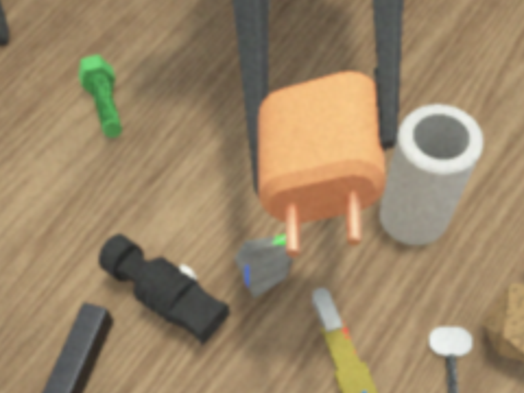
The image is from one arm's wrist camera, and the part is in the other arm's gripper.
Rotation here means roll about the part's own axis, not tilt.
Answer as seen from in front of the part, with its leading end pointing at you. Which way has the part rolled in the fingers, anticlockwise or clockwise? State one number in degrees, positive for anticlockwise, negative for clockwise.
-12
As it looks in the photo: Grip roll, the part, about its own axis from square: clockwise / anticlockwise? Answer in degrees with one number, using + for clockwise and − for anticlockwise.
12
